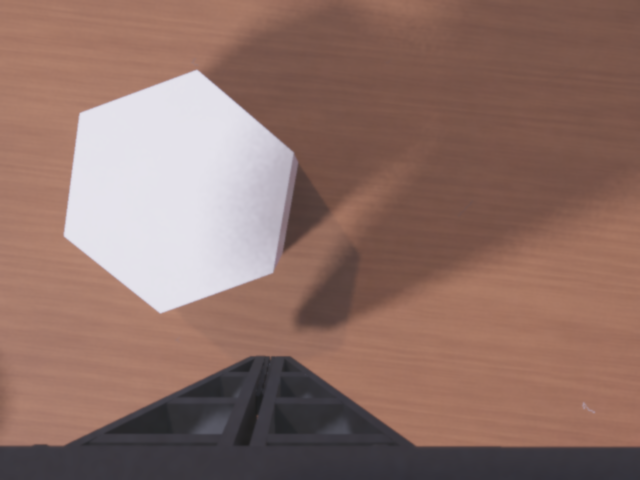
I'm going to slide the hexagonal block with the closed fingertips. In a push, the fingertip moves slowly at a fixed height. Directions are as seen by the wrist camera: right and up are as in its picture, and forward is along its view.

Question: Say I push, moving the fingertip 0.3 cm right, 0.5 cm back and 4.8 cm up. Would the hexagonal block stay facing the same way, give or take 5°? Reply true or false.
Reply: false
